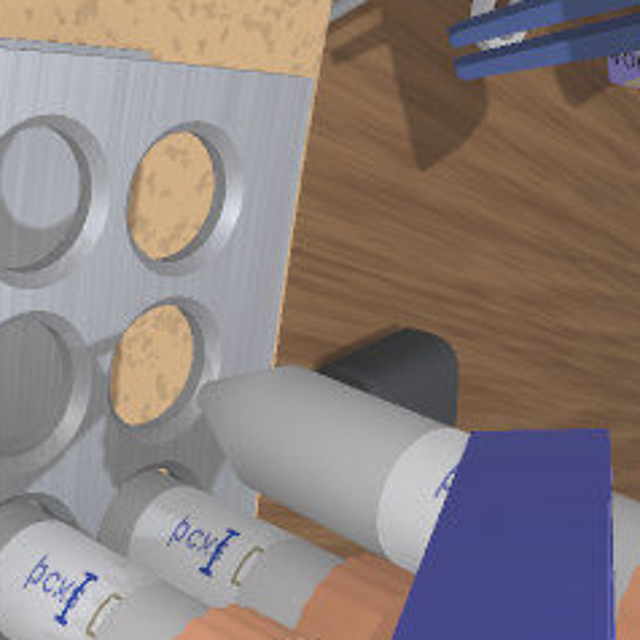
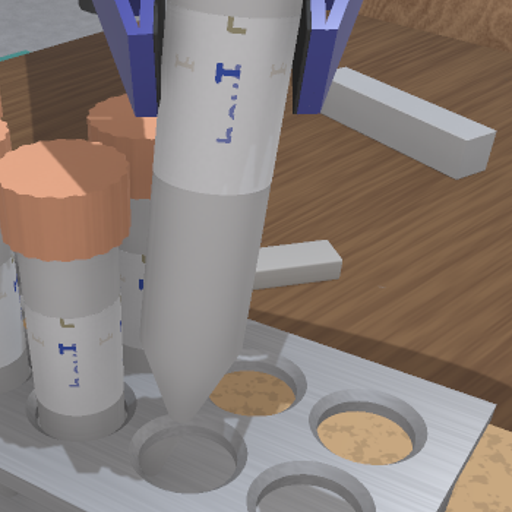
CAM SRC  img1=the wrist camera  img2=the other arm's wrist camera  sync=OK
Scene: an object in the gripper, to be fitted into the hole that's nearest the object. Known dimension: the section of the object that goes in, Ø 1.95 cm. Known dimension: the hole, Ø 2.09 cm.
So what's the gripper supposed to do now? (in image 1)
Tilt the object's tail end 7 degrees away from the viewer, pivoting on its tip. Move the object 0.9 mm toward the top of the picture and 1.3 mm toward the viewer. Then guide it straight in.
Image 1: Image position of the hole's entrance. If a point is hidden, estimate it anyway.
(166, 371)
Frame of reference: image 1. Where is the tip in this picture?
(209, 395)
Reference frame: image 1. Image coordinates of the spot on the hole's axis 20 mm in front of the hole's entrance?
(252, 407)
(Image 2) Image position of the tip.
(181, 415)
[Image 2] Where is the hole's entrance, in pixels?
(187, 450)
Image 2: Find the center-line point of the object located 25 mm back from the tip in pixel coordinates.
(195, 303)
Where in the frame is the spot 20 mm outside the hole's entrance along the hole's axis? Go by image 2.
(190, 375)
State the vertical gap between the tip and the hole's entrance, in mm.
9.7
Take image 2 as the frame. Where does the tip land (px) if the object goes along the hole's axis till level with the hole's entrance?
(180, 450)
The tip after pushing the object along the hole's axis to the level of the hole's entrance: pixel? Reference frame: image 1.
(169, 378)
